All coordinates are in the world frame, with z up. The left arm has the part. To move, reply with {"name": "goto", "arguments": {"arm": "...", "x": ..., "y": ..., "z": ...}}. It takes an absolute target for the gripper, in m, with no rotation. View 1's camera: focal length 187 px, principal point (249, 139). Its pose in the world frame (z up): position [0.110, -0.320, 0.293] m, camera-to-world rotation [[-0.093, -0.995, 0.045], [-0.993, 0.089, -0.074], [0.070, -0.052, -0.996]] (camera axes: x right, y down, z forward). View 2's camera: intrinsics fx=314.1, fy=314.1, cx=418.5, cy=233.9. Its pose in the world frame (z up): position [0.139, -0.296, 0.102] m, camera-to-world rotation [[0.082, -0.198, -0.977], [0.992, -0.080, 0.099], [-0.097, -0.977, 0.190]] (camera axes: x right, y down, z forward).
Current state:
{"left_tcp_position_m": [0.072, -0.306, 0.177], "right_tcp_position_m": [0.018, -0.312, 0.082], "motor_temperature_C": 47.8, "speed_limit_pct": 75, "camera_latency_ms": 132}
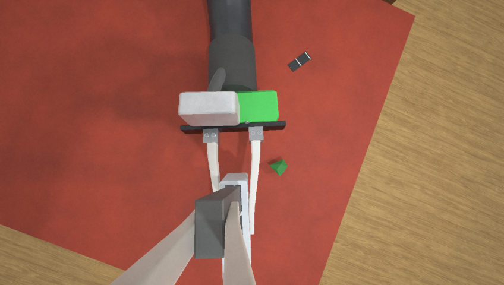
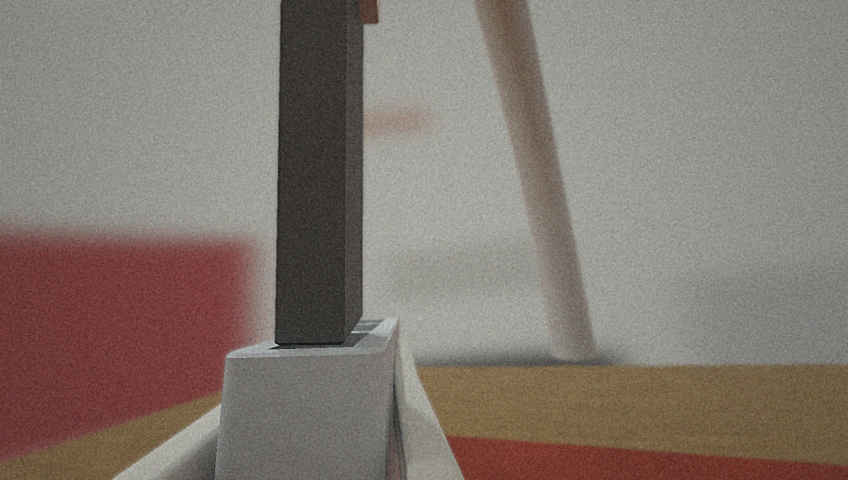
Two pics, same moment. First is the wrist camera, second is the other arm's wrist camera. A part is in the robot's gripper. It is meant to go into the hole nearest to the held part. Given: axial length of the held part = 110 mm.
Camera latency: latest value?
132 ms
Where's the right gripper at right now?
[0.018, -0.312, 0.082]
